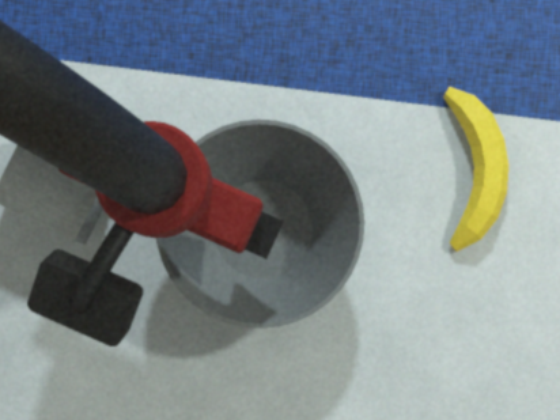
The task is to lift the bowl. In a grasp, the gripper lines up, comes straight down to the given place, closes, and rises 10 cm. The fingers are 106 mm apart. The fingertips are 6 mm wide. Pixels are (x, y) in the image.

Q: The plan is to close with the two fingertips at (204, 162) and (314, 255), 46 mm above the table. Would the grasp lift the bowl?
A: No
